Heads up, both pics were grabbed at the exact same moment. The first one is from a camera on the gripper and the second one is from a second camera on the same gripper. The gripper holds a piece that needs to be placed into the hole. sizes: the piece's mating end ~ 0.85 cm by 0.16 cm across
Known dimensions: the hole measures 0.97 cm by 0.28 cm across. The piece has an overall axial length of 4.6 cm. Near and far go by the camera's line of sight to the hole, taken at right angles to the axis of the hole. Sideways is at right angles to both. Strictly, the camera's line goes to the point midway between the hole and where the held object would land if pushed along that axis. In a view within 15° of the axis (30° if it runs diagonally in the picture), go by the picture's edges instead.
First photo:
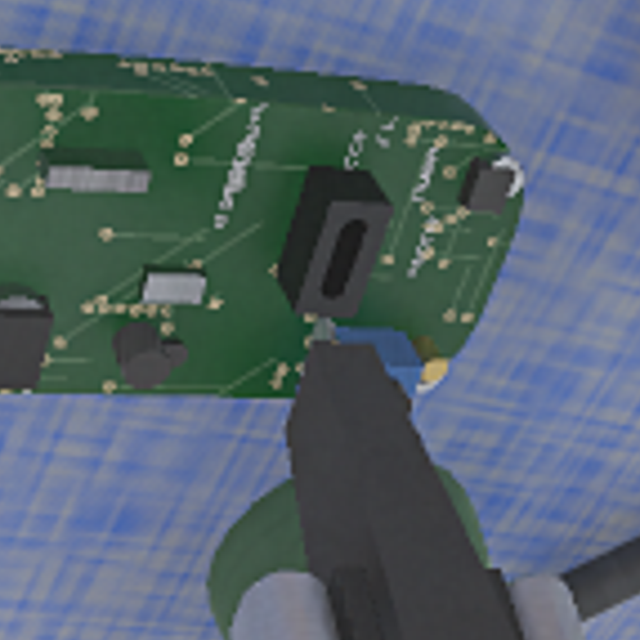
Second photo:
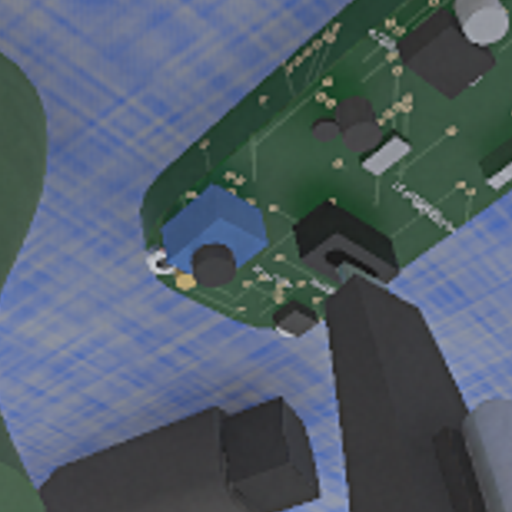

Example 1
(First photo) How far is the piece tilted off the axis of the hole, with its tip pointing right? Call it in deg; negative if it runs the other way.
7

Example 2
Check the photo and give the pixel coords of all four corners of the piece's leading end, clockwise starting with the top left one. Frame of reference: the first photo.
x=317, y=317, x=331, y=318, x=312, y=378, x=298, y=378

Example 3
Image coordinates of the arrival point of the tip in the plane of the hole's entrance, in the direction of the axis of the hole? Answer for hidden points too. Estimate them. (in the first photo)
x=289, y=300

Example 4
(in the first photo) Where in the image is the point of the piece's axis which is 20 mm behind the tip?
x=364, y=503

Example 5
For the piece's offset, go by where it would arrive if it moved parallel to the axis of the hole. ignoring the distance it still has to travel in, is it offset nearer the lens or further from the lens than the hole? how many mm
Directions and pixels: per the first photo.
further from the lens, 1 mm

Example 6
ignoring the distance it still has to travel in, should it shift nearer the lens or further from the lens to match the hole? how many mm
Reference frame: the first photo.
nearer the lens, 1 mm

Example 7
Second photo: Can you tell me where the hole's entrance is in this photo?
x=351, y=266

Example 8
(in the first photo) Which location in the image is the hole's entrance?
x=344, y=261

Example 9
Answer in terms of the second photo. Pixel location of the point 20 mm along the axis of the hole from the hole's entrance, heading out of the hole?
x=382, y=385

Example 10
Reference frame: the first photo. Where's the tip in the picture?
x=315, y=348

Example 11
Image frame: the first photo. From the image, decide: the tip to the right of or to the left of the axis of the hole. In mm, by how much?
Left, 7 mm

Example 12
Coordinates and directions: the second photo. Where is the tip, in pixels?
x=362, y=277

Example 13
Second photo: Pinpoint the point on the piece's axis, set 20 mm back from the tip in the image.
x=399, y=391

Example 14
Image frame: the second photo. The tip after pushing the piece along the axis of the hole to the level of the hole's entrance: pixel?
x=350, y=233

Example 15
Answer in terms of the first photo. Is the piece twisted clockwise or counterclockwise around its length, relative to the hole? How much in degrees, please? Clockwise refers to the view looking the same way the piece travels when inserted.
Counterclockwise, 5°
